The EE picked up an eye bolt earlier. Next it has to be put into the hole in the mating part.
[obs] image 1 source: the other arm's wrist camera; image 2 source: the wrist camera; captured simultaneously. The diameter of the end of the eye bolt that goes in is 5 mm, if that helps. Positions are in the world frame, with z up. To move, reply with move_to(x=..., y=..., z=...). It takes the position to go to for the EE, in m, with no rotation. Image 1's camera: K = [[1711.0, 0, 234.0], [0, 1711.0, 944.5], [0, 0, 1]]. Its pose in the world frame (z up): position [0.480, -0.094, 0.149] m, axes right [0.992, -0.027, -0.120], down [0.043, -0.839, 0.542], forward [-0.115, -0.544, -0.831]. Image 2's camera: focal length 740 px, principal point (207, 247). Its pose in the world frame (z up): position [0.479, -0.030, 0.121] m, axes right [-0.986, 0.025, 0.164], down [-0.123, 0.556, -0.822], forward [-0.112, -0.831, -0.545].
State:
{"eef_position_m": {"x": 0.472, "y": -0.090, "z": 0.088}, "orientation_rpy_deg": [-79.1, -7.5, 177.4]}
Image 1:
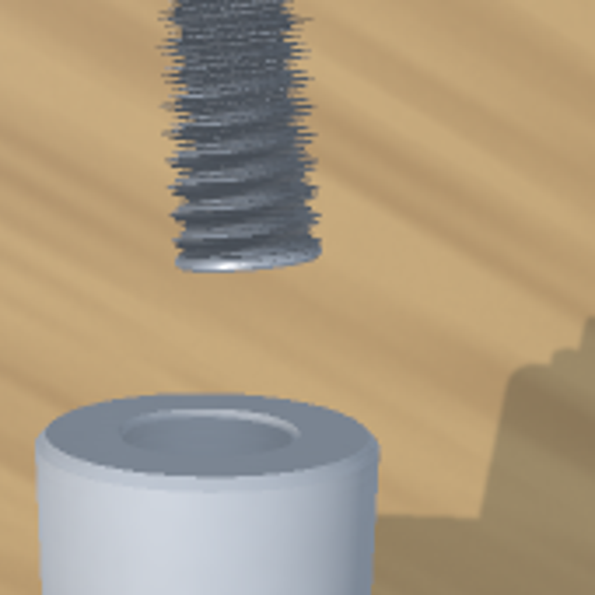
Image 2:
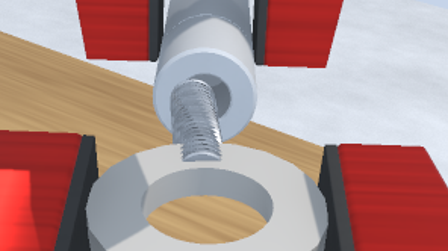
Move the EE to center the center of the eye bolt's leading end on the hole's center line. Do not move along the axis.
move_to(x=0.470, y=-0.090, z=0.085)

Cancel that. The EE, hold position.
move_to(x=0.472, y=-0.090, z=0.088)
